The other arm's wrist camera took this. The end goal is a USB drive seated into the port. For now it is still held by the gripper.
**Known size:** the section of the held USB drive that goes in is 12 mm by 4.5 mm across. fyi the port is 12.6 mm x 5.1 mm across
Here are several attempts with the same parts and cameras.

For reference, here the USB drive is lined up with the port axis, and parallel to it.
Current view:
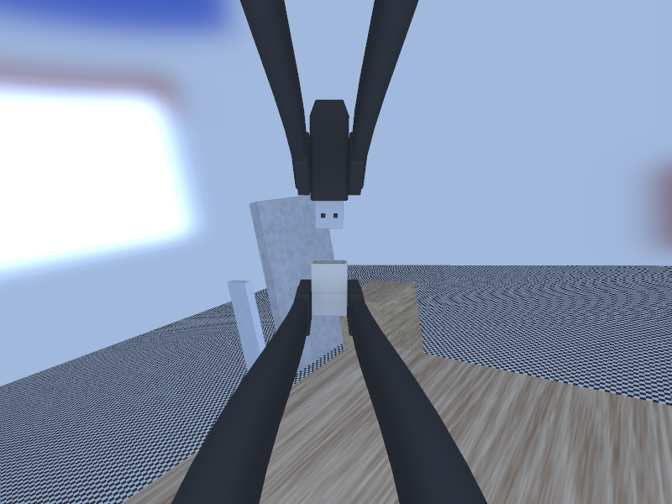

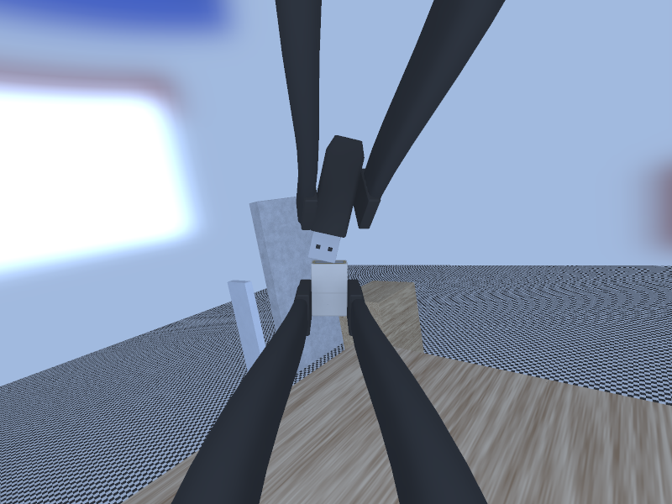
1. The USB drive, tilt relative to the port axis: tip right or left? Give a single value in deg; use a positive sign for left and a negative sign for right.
13
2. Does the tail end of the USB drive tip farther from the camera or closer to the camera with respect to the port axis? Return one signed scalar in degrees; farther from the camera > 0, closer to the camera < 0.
0
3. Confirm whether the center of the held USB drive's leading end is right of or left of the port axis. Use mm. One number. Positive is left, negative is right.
3.5
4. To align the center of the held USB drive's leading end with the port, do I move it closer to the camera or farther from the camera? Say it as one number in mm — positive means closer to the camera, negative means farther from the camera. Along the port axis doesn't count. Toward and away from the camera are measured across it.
-1.8
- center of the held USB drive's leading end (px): (321, 259)
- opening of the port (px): (329, 261)
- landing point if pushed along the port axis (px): (321, 262)
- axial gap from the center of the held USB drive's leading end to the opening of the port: 1.4 mm

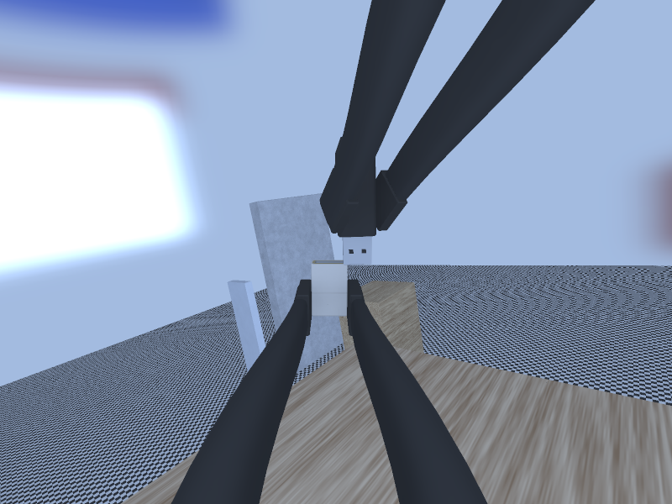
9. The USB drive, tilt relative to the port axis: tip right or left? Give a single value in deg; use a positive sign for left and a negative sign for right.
-2
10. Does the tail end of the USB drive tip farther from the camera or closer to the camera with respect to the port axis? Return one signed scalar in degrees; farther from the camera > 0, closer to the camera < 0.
1
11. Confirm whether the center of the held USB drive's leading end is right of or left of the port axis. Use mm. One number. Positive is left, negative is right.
-12.2
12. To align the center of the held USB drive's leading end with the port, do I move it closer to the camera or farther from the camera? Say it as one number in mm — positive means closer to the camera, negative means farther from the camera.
-4.9
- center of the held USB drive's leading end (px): (357, 263)
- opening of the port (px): (329, 261)
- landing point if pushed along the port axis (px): (357, 264)
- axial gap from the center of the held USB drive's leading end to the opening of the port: 0.4 mm

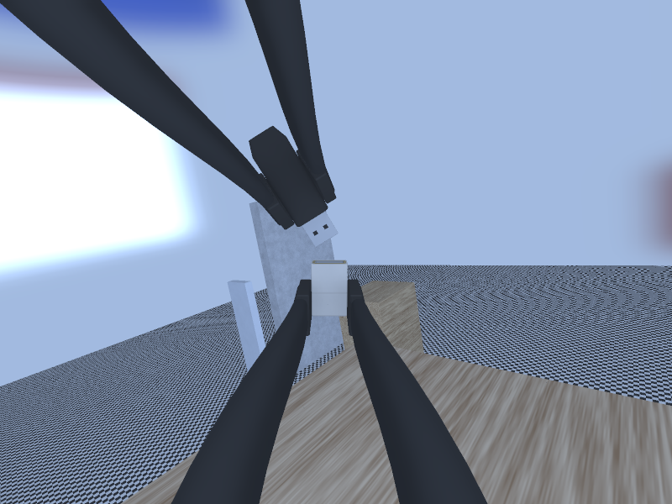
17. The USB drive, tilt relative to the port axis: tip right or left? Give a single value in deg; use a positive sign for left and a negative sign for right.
-30
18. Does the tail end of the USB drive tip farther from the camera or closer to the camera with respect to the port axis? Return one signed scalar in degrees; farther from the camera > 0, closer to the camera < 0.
-10
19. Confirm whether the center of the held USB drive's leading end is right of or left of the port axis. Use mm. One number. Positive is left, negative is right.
1.3
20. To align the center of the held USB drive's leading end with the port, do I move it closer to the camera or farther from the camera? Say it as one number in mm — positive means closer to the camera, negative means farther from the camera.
3.7
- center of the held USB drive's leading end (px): (326, 239)
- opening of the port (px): (329, 261)
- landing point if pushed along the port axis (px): (326, 260)
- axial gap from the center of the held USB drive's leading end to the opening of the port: 9.6 mm

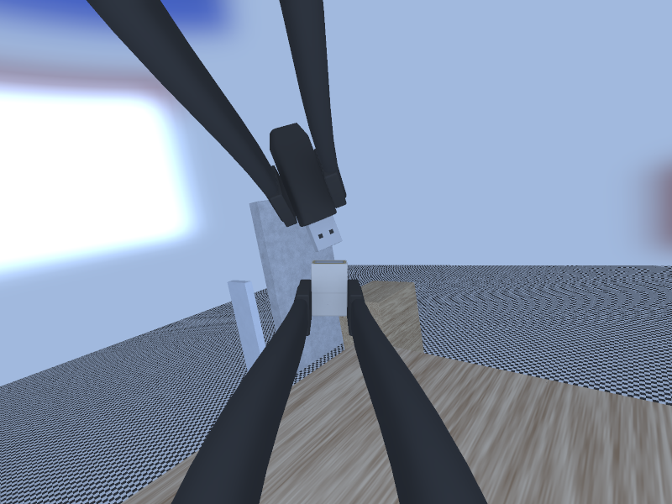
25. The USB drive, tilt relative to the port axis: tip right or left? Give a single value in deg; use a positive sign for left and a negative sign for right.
-21
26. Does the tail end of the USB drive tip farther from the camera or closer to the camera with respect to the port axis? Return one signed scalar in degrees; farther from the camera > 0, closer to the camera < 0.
1
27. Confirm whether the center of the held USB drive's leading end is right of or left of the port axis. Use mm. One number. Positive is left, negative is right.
0.2
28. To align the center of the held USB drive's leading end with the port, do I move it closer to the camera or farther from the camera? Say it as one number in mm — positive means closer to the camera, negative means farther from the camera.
-3.4
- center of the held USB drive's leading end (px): (328, 246)
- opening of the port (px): (329, 261)
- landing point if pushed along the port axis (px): (328, 263)
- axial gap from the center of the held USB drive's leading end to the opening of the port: 7.6 mm

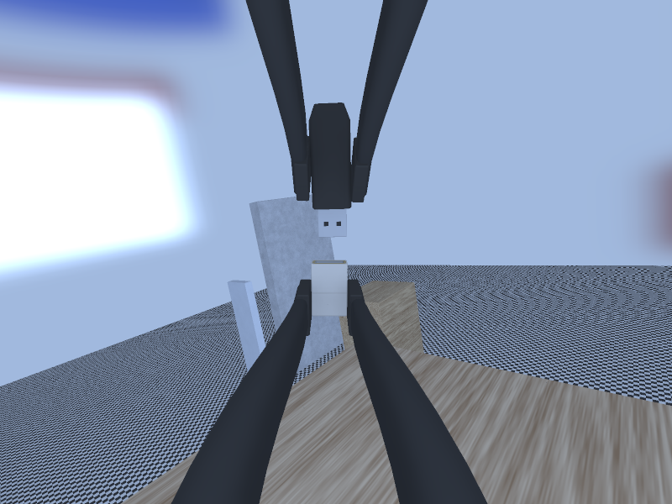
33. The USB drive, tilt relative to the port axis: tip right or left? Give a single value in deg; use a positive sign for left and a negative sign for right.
-2
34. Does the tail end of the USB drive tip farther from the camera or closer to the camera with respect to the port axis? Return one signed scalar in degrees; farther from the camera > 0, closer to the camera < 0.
-5
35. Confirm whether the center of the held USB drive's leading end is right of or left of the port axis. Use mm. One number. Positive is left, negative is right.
-1.6
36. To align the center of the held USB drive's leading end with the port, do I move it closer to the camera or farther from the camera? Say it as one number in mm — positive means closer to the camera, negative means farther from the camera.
-3.3
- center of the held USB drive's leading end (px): (333, 236)
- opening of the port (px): (329, 261)
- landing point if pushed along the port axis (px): (332, 263)
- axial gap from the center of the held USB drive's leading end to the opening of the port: 12.0 mm

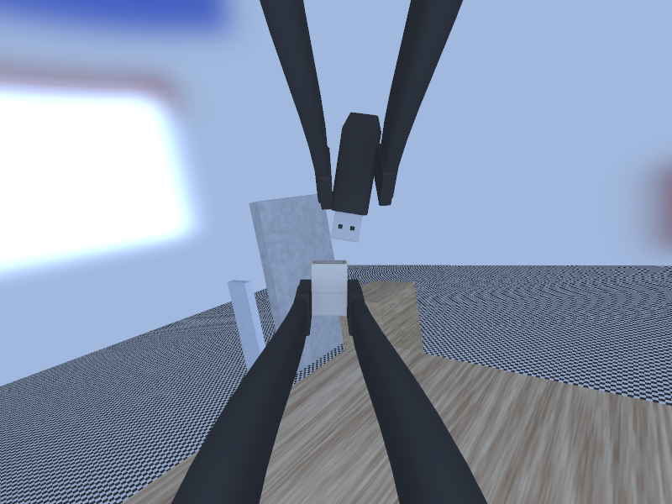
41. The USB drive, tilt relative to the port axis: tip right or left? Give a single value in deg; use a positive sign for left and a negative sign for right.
8
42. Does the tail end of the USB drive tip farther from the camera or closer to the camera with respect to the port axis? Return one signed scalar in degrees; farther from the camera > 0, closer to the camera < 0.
-1
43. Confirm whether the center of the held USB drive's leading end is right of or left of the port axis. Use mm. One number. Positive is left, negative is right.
-6.7
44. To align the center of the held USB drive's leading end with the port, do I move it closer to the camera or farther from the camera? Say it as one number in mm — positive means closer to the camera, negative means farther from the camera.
0.5
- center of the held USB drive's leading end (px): (344, 239)
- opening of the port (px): (329, 261)
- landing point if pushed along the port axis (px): (344, 261)
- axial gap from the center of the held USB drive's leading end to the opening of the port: 10.0 mm

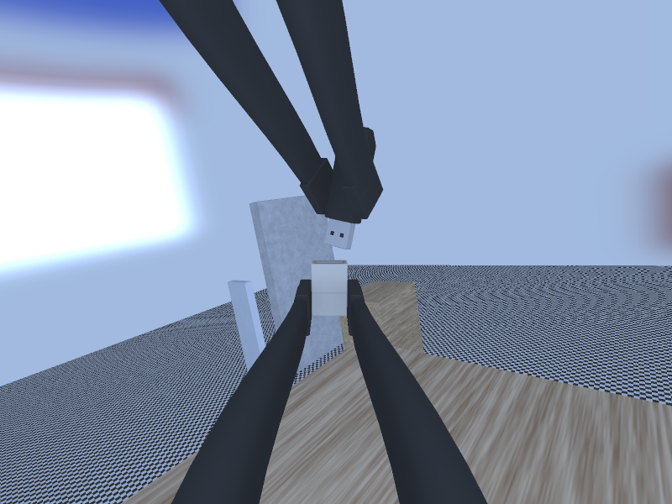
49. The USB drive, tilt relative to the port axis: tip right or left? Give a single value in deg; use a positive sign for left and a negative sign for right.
10
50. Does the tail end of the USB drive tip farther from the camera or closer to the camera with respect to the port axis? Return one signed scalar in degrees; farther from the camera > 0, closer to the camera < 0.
1
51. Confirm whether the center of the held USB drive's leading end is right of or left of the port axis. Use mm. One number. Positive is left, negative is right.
-3.6
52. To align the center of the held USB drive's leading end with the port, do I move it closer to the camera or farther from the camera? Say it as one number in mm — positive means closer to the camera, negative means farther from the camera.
4.2
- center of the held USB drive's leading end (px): (337, 246)
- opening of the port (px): (329, 261)
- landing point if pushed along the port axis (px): (337, 260)
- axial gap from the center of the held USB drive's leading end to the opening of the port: 6.3 mm
